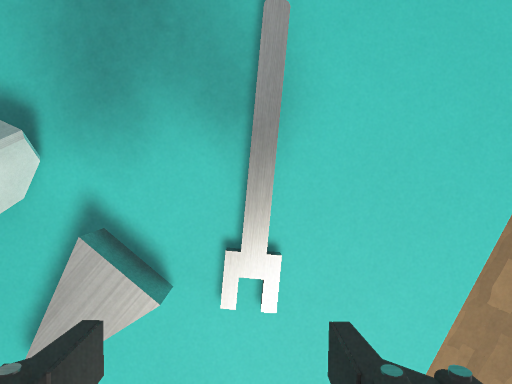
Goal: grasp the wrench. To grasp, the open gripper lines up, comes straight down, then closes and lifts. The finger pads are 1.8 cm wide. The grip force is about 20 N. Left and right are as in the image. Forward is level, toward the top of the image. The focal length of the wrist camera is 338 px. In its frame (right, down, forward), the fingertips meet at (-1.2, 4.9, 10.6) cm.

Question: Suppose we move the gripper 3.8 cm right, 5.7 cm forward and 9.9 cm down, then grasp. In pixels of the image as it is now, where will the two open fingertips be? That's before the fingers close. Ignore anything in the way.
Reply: (238, 170) and (355, 171)

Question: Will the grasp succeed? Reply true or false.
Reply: true
